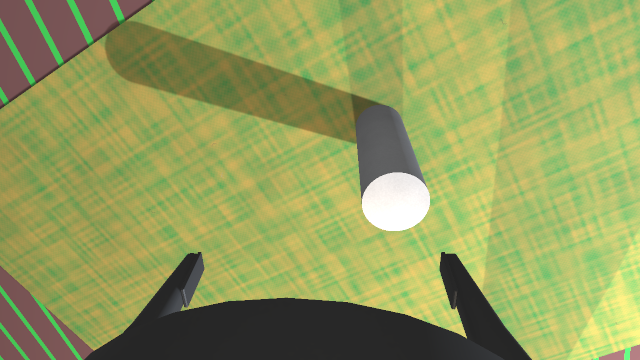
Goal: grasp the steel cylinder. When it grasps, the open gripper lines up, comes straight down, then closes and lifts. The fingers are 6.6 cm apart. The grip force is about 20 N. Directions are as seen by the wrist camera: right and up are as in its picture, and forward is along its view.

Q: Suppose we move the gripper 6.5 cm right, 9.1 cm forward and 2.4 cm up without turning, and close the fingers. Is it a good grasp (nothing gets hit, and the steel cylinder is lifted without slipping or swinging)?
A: No

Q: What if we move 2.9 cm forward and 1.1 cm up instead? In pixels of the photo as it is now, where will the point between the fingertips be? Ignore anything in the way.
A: [319, 211]

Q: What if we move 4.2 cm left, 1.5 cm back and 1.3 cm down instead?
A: [148, 323]

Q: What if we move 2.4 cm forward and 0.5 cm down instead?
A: [319, 261]

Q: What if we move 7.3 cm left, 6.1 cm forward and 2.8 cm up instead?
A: [145, 166]
